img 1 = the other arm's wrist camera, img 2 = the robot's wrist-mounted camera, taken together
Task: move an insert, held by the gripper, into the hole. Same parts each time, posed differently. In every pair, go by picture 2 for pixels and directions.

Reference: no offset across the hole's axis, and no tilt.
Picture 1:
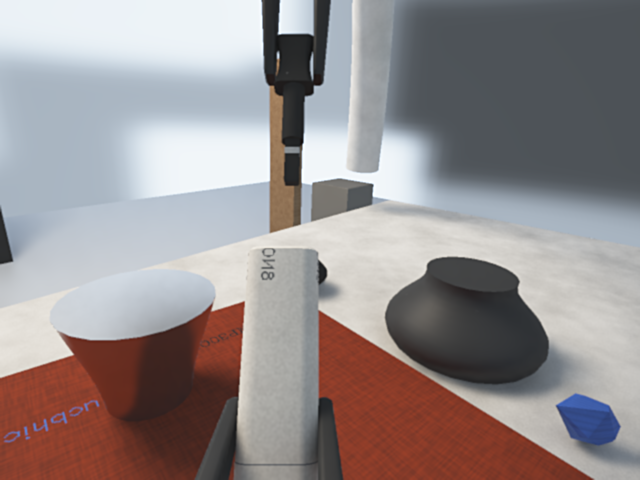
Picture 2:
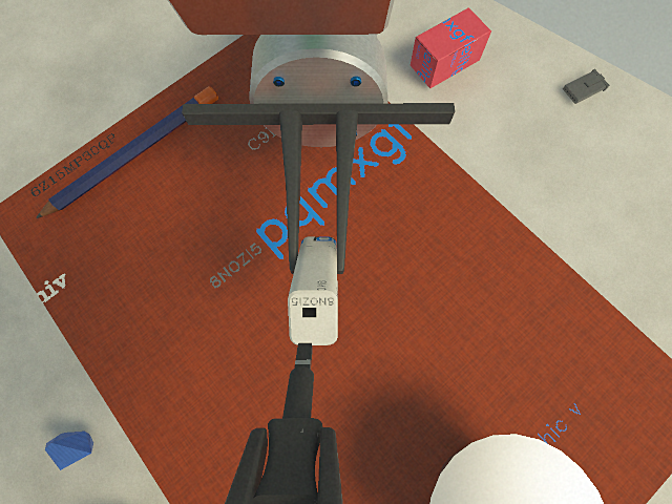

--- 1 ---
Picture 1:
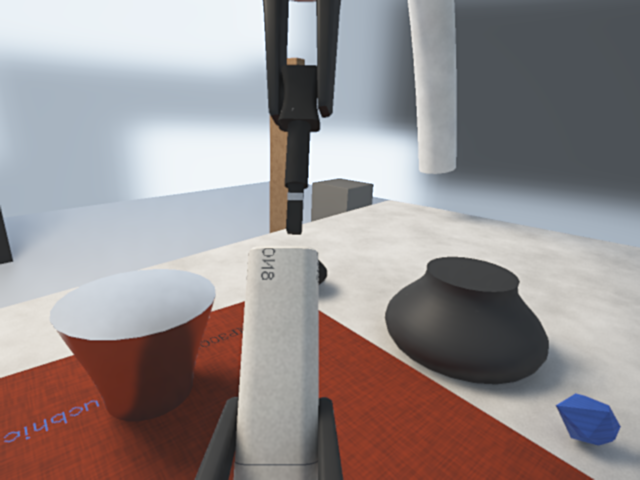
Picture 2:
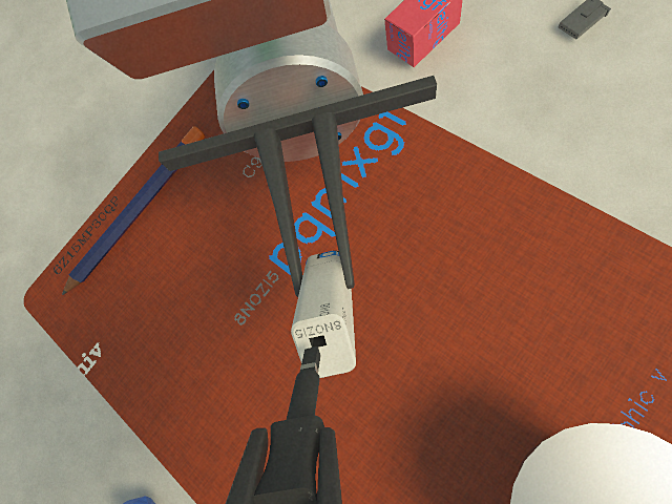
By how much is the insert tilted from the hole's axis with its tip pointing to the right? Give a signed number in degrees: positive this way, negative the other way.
+2
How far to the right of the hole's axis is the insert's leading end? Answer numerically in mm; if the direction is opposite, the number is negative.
-1.1
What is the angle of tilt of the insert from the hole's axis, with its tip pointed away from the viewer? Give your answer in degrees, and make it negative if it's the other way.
+2
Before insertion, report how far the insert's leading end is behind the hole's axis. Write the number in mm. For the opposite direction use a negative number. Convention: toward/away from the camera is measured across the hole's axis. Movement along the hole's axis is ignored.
-0.3
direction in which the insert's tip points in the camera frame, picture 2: [0.05, -0.31, 0.95]

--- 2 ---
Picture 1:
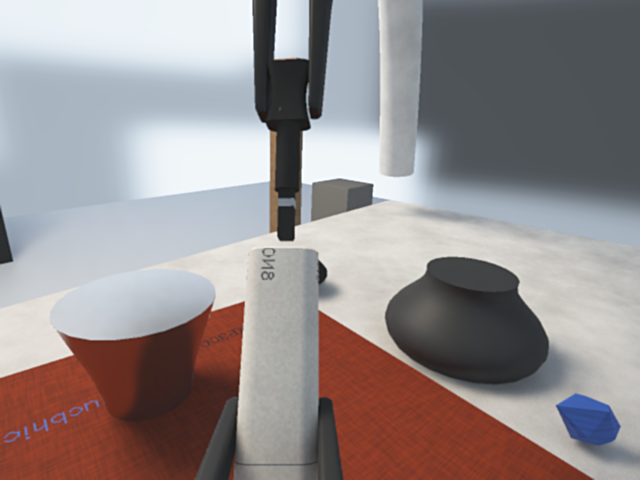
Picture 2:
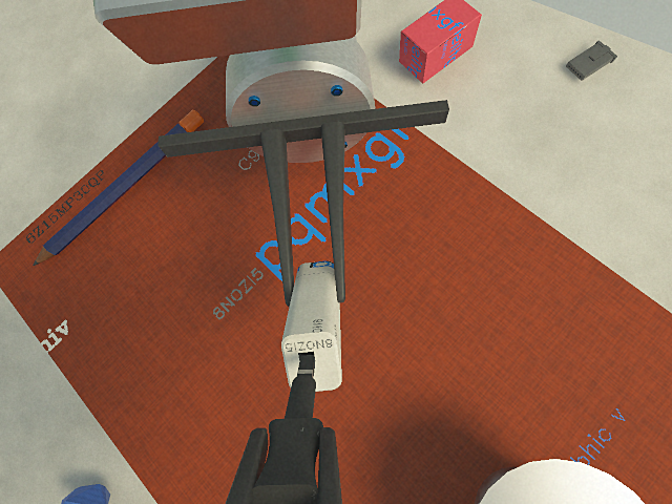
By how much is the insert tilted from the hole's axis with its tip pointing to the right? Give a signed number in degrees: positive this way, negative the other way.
+2
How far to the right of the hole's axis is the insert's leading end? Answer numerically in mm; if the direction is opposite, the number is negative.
+0.4
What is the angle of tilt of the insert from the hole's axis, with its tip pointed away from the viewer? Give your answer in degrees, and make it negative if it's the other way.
+7
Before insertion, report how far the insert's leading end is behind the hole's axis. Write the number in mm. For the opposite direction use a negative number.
-1.8
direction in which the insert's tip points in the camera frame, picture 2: [0.01, -0.24, 0.97]

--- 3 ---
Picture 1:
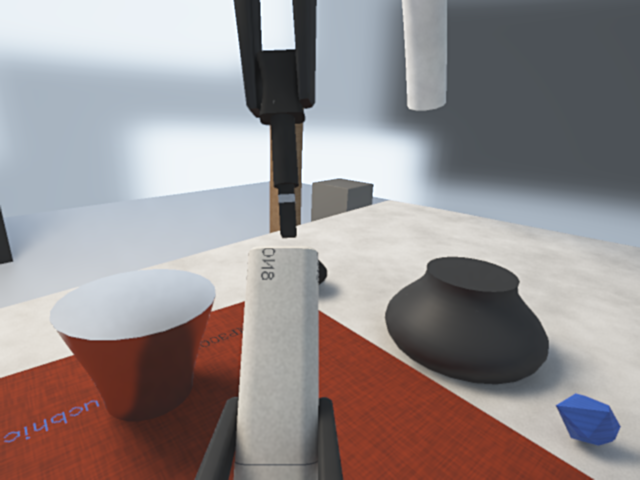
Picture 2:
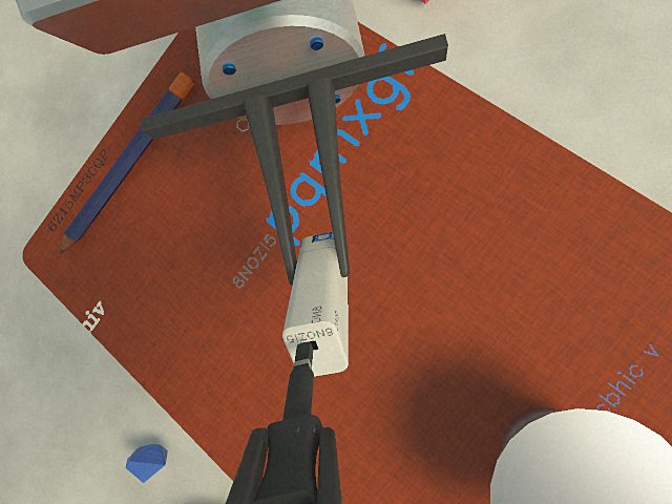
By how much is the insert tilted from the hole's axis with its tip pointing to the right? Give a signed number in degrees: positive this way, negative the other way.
0
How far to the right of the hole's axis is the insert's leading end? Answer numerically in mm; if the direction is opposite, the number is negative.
-1.2
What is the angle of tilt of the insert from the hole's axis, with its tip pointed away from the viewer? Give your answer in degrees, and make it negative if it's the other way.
+10
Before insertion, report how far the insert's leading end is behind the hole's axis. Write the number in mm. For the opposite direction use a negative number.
-3.1
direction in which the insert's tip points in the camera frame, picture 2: [0.00, -0.35, 0.94]

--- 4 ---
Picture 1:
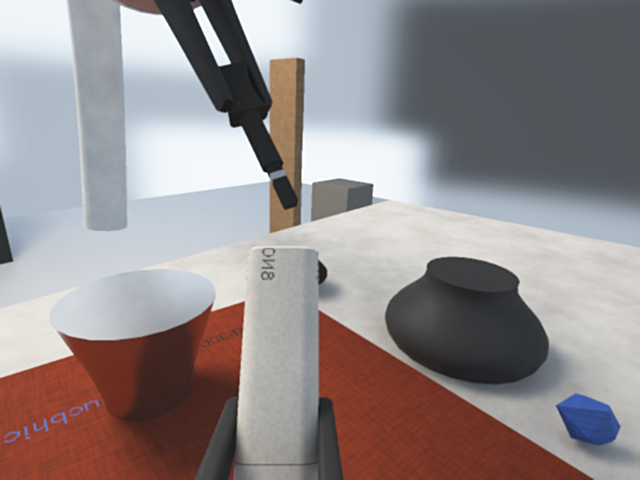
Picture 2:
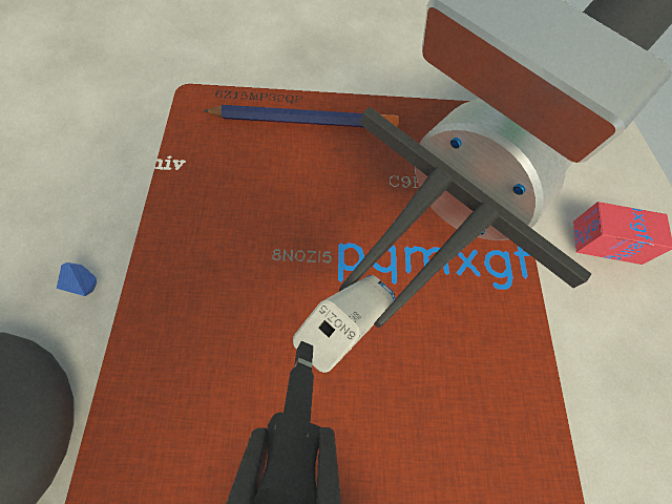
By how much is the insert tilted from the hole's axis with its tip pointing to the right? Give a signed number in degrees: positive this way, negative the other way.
-19
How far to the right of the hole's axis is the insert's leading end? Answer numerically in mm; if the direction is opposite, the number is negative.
-1.2
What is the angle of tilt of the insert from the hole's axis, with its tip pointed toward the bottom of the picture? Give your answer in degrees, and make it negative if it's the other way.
-15
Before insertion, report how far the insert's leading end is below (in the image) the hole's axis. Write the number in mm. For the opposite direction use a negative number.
+1.3
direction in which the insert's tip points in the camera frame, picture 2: [0.00, -0.35, 0.94]

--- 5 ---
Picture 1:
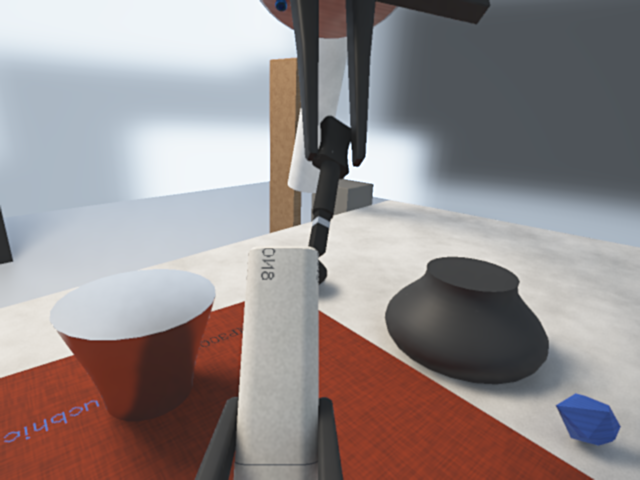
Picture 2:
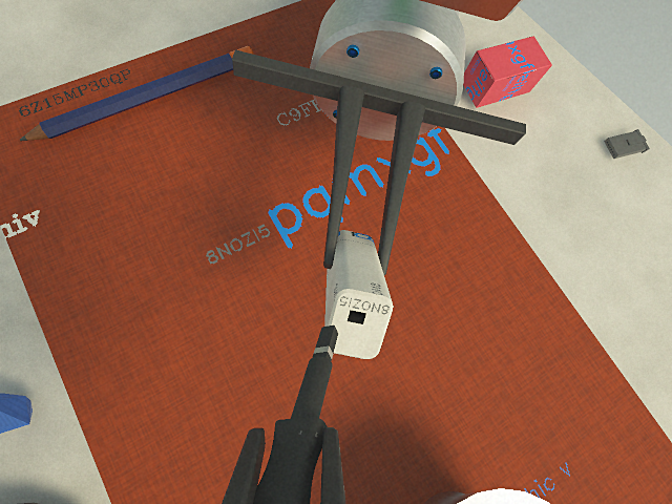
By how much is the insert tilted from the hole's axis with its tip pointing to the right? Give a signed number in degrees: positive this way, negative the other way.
+12
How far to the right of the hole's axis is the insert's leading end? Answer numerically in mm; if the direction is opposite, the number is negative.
-7.4
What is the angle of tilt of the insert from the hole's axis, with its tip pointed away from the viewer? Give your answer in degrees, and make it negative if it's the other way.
-11
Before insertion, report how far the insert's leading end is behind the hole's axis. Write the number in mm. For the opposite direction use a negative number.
+2.4
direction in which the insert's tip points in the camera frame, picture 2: [0.18, -0.52, 0.83]
